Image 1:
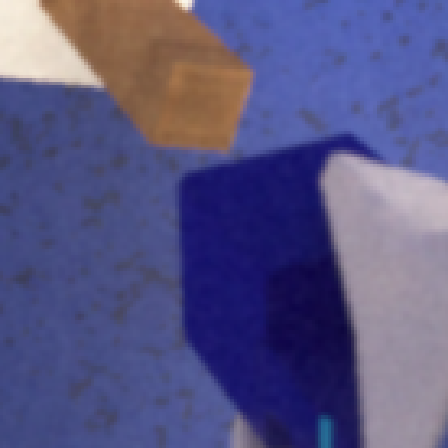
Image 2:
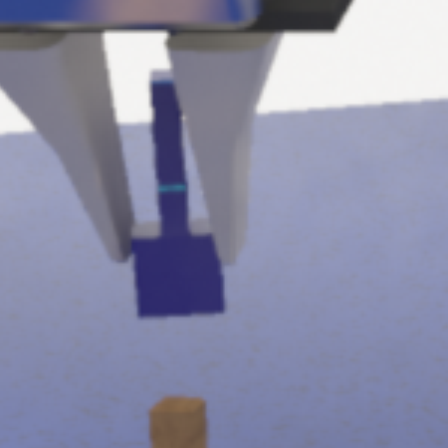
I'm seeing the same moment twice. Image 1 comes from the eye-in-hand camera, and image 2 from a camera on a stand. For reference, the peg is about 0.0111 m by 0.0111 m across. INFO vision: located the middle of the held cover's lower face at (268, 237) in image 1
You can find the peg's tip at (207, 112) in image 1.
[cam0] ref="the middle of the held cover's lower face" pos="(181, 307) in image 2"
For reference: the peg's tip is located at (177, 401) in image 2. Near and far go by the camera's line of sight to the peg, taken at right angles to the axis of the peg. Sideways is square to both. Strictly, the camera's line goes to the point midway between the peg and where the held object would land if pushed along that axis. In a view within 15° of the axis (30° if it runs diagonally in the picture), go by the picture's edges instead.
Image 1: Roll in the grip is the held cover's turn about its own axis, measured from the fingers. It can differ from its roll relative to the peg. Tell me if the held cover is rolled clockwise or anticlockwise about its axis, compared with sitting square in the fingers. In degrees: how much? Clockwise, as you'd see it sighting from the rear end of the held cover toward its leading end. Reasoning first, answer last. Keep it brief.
Across its leading end, its midline runs from (178, 262) to (354, 214)
Square in the fingers, that would run from (183, 230) to (348, 244)
So it's rolled about 20° anticlockwise
So: 20 degrees anticlockwise
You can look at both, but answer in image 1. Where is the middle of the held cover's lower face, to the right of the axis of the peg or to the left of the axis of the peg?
Left
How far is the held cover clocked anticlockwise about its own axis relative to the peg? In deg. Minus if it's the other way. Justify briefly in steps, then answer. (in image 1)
Across its leading end, its midline runs from (178, 262) to (354, 214)
Matched to the peg, that would run from (182, 233) to (349, 241)
So it's rolled about 18° anticlockwise
So: 18
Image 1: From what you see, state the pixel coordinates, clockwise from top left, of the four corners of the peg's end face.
(185, 76), (247, 83), (228, 147), (166, 141)
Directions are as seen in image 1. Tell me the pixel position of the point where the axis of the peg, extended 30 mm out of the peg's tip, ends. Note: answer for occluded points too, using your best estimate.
(324, 238)
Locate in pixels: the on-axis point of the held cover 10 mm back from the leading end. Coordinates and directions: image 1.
(315, 286)
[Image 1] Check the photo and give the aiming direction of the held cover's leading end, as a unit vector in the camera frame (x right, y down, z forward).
[-0.36, -0.36, 0.86]
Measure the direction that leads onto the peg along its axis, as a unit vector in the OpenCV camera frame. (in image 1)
[-0.34, -0.39, 0.86]
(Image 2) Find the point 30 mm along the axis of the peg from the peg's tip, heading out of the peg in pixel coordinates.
(170, 281)
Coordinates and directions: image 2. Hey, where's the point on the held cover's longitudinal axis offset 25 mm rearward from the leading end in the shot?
(173, 205)
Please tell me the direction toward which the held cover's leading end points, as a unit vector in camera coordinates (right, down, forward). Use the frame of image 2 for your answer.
[0.04, 0.95, 0.30]
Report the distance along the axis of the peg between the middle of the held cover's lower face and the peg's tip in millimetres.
24.3 mm
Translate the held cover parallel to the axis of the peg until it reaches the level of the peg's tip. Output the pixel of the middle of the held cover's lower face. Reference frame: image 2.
(186, 404)
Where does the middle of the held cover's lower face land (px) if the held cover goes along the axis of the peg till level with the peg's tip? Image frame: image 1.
(180, 135)
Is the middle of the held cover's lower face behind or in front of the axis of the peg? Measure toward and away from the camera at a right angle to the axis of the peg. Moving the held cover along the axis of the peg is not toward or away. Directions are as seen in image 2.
In front
